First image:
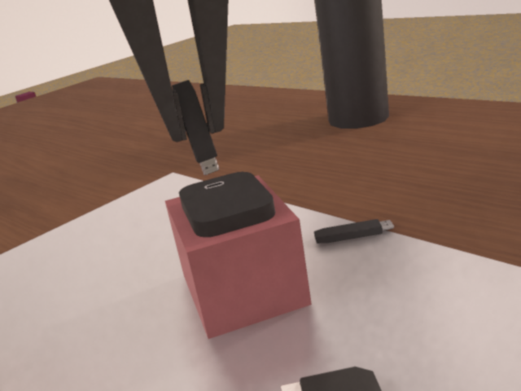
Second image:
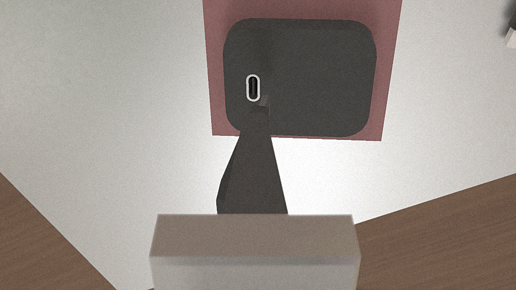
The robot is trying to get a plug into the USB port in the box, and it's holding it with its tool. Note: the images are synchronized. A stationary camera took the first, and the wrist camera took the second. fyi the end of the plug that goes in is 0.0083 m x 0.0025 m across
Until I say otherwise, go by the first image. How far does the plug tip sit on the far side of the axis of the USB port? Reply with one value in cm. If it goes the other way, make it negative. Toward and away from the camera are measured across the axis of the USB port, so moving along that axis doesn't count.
-0.50
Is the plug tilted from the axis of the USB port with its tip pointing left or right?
Right
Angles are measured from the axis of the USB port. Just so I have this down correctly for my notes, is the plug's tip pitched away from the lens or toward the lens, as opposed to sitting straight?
Toward
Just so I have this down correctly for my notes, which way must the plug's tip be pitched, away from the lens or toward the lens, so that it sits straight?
Away
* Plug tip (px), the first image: [211, 172]
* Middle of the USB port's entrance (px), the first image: [214, 185]
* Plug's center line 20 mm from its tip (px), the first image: [198, 134]
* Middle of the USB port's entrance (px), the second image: [253, 88]
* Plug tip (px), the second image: [266, 104]
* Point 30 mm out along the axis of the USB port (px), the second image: [244, 140]
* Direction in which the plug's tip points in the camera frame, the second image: [0.24, -0.65, 0.72]
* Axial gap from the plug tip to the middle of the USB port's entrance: 0.90 cm
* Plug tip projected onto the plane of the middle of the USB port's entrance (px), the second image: [268, 90]
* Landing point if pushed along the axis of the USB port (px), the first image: [215, 188]
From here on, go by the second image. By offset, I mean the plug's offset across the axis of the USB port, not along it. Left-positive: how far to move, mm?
5.0 mm
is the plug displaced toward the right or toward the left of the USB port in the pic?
toward the right
